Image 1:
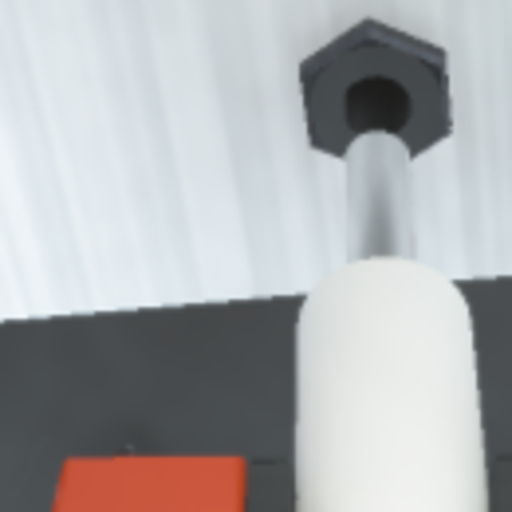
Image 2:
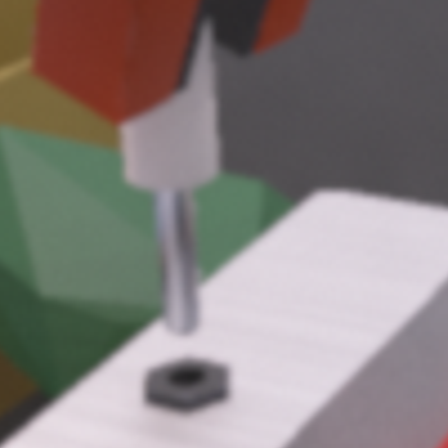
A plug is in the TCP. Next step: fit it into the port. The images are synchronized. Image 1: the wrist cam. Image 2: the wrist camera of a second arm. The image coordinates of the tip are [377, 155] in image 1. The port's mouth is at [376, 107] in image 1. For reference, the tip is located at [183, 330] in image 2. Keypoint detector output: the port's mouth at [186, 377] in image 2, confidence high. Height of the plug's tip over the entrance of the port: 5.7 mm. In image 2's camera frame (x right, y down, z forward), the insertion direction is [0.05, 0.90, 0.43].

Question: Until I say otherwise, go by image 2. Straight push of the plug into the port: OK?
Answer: Yes. It's lined up and straight, so push it straight in.
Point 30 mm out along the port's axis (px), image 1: [379, 404]
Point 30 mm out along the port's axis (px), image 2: [165, 116]
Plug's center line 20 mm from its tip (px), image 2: [170, 154]
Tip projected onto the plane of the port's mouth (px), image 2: [187, 377]
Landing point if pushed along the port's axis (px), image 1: [376, 108]
